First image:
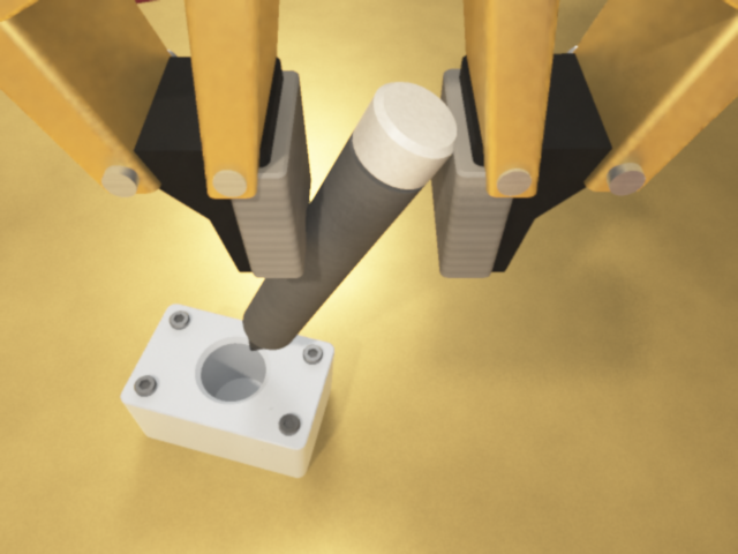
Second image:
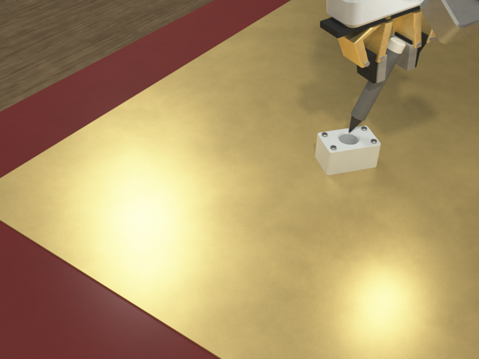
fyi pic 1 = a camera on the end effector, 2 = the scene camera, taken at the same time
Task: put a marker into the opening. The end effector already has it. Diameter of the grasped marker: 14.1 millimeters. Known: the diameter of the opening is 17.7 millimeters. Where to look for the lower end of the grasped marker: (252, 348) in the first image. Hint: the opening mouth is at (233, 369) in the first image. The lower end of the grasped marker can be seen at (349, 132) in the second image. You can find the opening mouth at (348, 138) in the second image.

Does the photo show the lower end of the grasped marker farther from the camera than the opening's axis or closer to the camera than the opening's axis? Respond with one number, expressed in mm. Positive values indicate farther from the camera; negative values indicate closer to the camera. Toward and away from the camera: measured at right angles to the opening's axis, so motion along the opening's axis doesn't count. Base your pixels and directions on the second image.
7.2

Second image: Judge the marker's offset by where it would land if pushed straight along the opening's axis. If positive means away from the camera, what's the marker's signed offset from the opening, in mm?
+7.2 mm

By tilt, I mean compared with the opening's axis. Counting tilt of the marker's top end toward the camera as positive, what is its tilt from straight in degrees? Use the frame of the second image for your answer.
-11°

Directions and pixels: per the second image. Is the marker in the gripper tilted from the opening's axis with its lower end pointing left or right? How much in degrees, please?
Left, 18 degrees
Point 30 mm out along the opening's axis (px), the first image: (218, 311)
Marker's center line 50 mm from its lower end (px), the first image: (315, 260)
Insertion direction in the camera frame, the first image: [-0.08, 0.57, 0.82]
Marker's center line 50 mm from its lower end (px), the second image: (374, 85)
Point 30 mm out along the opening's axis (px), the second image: (353, 110)
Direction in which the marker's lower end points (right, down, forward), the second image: [-0.35, 0.78, 0.51]
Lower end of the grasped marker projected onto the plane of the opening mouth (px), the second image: (349, 133)
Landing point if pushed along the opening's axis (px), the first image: (252, 351)
